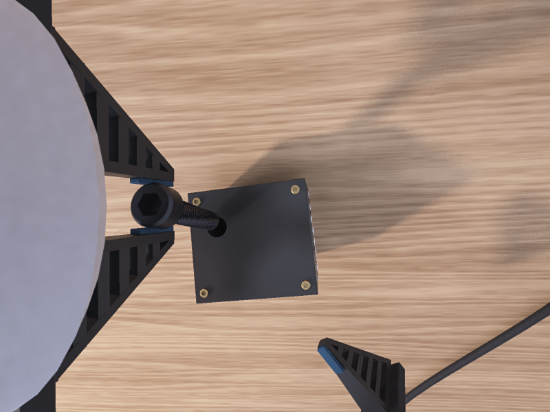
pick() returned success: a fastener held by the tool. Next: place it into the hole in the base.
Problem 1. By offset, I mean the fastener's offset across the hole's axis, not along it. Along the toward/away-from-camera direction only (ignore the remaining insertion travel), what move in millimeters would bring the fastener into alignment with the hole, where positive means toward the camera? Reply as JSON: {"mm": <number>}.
{"mm": 2.4}

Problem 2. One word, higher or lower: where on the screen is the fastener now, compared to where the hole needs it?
higher

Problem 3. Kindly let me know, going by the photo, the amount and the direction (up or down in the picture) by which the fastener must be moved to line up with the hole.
Down, 3.1 mm

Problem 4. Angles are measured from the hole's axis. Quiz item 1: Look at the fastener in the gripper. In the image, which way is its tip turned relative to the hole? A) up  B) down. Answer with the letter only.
B
